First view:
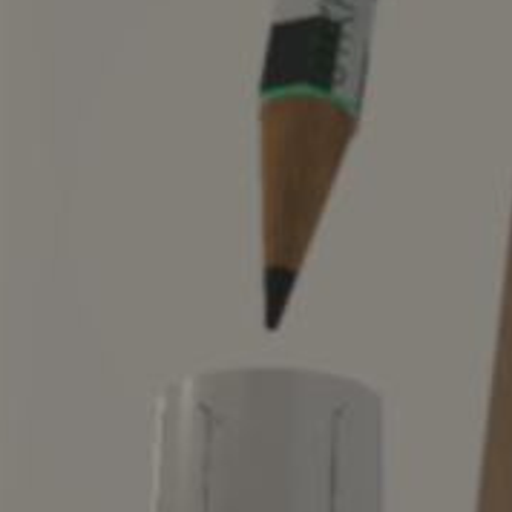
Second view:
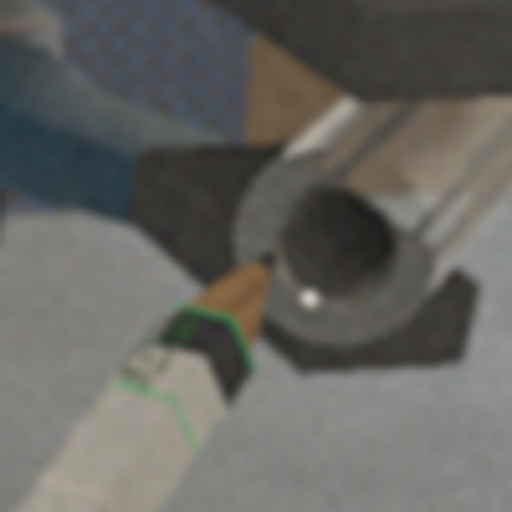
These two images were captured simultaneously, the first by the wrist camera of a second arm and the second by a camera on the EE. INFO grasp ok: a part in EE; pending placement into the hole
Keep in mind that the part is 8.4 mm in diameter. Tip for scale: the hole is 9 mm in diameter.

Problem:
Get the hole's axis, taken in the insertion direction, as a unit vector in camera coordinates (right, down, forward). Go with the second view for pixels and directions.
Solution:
[0.48, -0.40, 0.78]
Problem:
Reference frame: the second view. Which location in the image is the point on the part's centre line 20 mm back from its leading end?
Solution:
(185, 373)
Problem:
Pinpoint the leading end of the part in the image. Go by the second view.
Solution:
(272, 254)
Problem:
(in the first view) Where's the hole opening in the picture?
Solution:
(271, 405)
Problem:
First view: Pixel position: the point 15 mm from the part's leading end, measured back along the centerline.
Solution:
(303, 140)
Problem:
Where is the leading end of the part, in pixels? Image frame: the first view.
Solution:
(271, 328)
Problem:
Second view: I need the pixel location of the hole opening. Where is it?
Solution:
(333, 247)
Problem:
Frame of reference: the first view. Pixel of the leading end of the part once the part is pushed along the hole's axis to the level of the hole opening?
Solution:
(269, 389)
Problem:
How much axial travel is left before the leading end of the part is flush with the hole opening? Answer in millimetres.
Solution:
4.5 mm
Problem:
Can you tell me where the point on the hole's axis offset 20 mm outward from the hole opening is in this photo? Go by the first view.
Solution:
(278, 152)
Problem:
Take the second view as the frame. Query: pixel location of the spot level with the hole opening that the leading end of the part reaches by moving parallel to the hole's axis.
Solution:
(290, 237)
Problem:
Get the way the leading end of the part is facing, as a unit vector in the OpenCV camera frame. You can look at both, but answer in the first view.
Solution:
[-0.13, 0.89, -0.43]
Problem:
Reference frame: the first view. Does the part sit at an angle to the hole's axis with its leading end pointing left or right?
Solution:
Left
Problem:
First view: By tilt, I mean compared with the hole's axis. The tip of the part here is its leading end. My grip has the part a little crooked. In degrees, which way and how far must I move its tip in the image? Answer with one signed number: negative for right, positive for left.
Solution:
-8°
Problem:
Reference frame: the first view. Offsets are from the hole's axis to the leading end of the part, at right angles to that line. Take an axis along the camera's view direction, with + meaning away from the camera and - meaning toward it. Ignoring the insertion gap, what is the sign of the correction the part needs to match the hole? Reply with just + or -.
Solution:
+
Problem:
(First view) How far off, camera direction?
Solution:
3.4 mm too close to the camera.
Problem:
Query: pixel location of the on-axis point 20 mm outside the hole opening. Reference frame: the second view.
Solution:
(251, 330)
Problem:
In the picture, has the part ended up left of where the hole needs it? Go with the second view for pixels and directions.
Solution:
Yes
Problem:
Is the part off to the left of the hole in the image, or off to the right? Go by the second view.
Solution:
It's off to the left.
